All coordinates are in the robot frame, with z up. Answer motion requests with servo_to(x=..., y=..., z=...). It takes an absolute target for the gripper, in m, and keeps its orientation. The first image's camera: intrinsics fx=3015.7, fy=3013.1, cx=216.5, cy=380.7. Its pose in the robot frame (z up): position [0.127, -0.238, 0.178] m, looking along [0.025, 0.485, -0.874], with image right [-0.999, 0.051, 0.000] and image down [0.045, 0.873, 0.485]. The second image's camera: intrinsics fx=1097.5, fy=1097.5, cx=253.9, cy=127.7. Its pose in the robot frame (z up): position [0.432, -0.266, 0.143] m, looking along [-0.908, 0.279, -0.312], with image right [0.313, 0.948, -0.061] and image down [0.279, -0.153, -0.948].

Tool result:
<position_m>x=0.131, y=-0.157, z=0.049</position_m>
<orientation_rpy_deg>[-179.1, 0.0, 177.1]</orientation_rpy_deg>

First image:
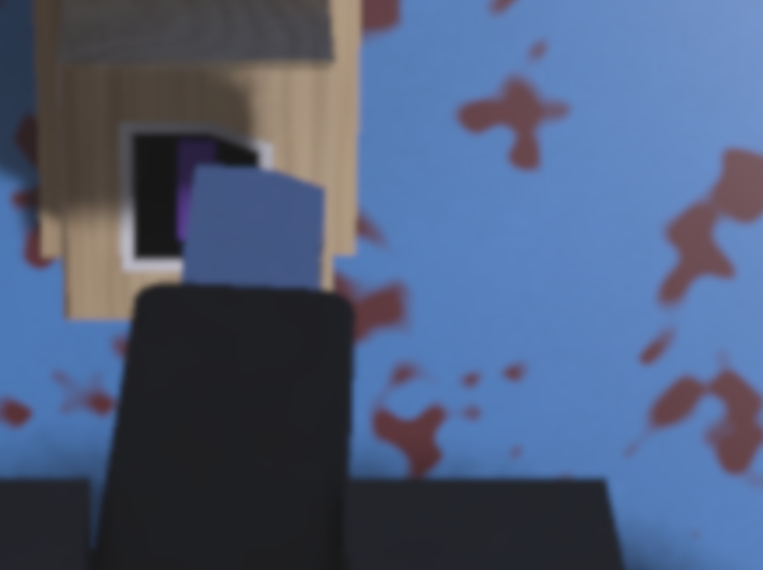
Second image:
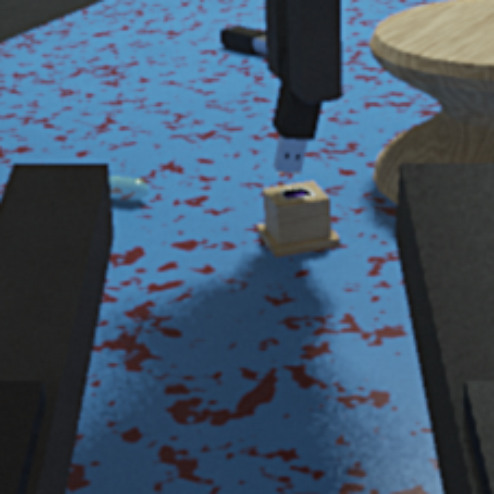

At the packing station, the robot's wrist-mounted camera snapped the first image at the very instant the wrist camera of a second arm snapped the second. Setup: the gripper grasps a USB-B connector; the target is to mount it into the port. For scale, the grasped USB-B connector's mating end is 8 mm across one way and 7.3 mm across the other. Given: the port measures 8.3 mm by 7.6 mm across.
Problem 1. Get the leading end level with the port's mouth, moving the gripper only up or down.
servo_to(x=0.131, y=-0.157, z=0.042)

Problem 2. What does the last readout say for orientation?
[-179.1, 0.0, 177.1]

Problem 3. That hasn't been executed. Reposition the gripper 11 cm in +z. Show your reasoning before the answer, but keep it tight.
Now at x=0.131, y=-0.157, z=0.049
Move by x=0.000, y=0.000, z=0.110
x: 0.131 + 0.000 = 0.131
y: -0.157 + 0.000 = -0.157
z: 0.049 + 0.110 = 0.159
=> servo_to(x=0.131, y=-0.157, z=0.159)
